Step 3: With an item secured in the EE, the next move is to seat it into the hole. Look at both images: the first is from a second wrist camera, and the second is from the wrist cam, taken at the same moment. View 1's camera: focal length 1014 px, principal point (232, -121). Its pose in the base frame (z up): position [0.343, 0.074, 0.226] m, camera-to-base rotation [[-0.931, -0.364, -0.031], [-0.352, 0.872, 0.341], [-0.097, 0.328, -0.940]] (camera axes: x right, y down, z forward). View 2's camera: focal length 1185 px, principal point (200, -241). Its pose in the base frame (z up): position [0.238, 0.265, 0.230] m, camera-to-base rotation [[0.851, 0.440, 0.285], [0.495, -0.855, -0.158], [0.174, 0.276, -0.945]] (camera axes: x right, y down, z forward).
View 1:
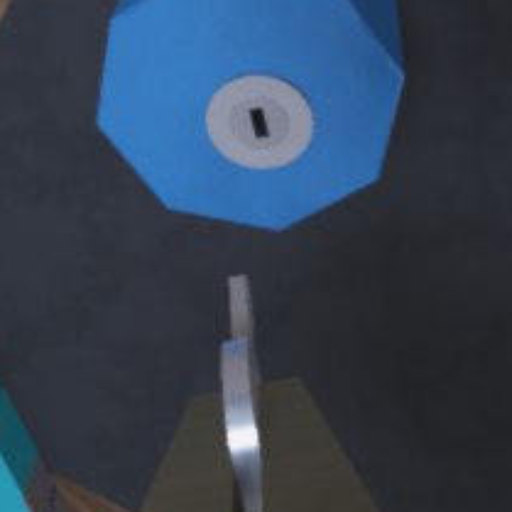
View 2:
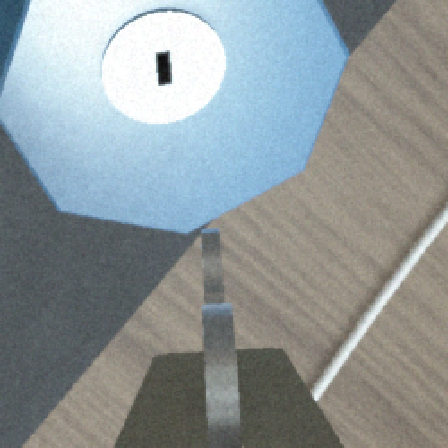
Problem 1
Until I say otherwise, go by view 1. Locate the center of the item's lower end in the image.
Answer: (240, 280)
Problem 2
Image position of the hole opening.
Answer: (259, 122)
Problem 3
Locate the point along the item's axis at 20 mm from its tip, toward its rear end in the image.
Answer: (246, 375)
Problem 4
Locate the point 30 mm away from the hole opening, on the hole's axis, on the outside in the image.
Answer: (246, 218)
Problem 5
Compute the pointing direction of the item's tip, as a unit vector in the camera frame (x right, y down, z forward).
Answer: [-0.04, -0.29, 0.96]
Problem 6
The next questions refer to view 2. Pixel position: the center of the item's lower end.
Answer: (210, 234)
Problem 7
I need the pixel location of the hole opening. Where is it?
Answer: (163, 68)
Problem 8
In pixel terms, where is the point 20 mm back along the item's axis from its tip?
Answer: (217, 346)
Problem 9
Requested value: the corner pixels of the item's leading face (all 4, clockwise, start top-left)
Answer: (201, 229), (219, 228), (219, 240), (201, 241)
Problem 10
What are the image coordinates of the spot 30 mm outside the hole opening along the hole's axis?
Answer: (193, 173)
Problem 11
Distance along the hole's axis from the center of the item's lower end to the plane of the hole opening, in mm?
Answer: 44.7 mm
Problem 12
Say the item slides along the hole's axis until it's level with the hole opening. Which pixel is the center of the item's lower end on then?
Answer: (163, 65)
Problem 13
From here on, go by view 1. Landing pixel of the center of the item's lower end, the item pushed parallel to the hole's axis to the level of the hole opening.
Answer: (260, 125)
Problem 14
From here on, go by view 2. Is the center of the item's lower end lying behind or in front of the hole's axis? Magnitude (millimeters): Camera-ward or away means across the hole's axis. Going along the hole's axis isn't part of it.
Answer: In front, 0.6 mm
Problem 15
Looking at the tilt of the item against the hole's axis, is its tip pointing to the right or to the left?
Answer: Right
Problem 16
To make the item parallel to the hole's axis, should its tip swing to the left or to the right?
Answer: Left
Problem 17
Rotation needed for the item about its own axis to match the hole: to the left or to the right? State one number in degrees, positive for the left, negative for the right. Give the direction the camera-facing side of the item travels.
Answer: 1.7
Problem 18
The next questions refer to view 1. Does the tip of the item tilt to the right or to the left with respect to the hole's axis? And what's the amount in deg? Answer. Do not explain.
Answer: Left, 7.4°
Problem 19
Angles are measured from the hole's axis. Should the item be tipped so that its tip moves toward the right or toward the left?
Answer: Its tip should move toward the right.
